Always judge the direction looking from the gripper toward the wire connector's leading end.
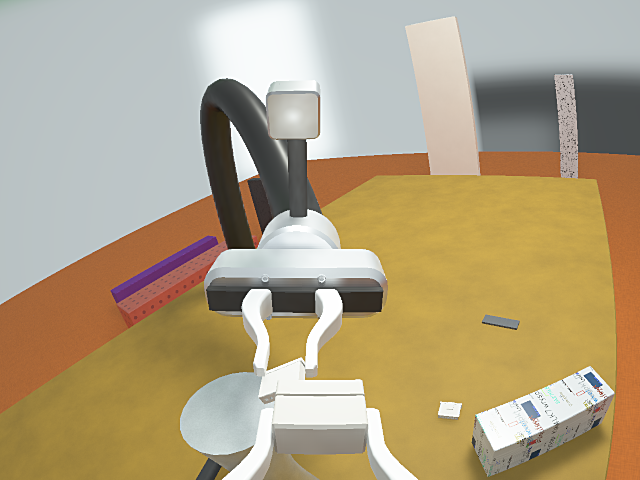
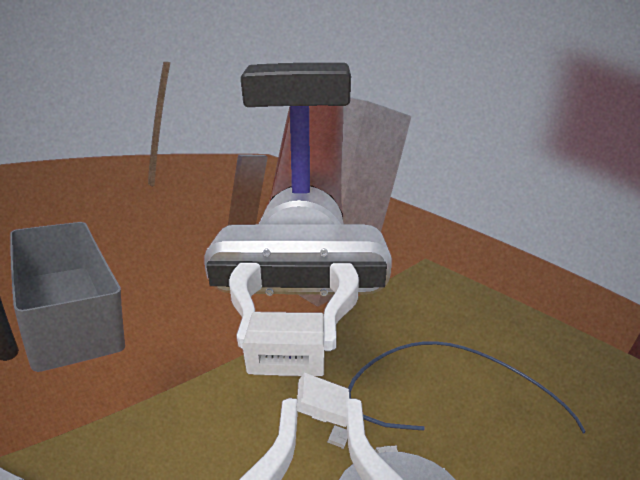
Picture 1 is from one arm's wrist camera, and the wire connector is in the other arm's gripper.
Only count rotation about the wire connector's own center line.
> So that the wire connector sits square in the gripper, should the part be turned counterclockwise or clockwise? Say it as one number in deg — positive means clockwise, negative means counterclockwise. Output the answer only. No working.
-29
